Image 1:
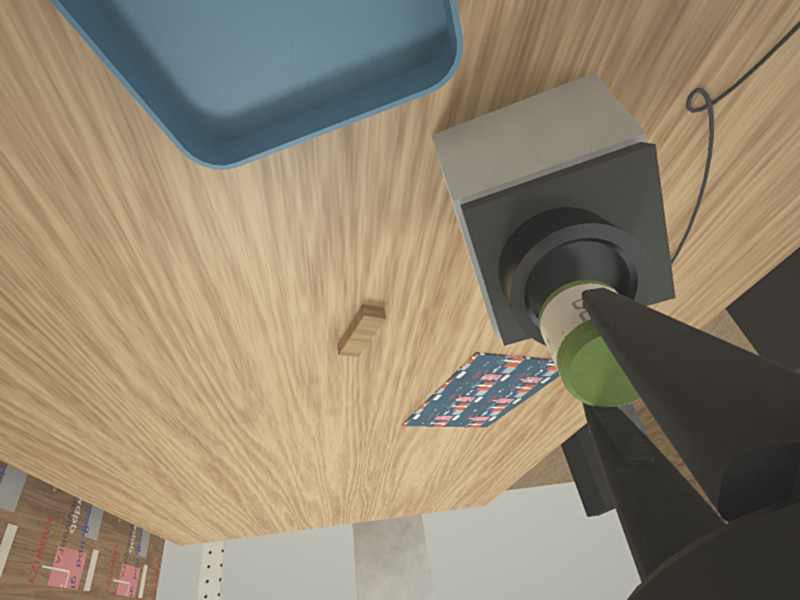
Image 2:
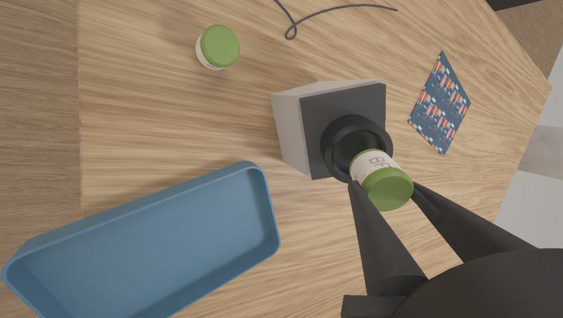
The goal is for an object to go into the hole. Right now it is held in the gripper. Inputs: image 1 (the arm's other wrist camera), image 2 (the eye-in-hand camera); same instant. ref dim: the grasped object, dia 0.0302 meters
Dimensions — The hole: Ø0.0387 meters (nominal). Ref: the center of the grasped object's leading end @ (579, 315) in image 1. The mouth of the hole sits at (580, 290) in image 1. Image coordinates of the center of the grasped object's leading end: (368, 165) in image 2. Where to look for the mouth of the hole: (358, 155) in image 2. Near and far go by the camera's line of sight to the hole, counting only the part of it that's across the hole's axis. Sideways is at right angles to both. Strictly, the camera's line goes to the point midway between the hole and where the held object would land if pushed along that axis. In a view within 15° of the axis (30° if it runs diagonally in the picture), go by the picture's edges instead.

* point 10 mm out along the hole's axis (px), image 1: (589, 301)
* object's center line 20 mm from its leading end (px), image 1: (597, 343)
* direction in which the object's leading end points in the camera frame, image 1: [0.10, -0.41, 0.91]
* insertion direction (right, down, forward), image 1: [0.06, -0.40, 0.92]
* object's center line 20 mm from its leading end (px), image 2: (379, 180)
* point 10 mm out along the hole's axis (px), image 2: (362, 160)
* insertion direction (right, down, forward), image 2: [0.02, -0.42, 0.91]
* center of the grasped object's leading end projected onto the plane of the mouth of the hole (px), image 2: (363, 159)
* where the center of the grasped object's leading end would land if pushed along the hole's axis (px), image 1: (570, 303)
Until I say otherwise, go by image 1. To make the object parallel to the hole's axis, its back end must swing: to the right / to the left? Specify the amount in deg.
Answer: 2° right
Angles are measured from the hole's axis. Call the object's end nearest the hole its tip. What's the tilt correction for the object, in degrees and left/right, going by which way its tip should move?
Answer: 2° left
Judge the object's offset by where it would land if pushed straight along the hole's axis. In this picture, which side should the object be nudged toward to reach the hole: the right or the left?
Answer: It should be nudged toward the right.
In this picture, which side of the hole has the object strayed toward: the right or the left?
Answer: It has strayed toward the left.
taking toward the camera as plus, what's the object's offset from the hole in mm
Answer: -2 mm
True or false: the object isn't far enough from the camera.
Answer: False
